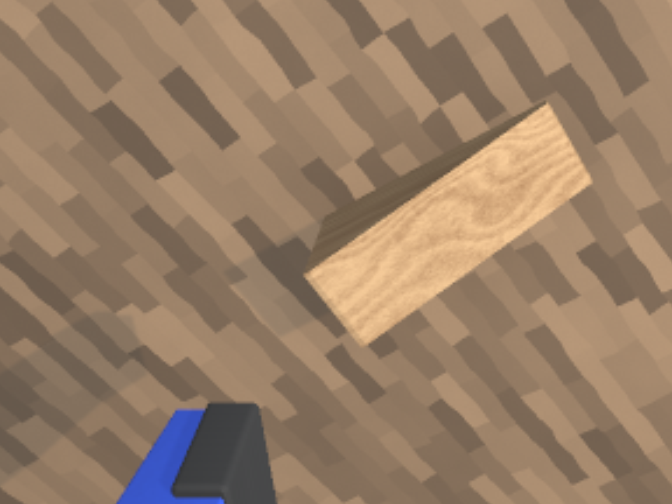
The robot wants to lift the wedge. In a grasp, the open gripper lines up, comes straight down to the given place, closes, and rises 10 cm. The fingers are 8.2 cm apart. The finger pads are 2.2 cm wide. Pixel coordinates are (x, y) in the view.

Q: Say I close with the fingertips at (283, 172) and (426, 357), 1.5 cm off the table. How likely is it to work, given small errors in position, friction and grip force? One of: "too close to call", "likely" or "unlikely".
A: likely
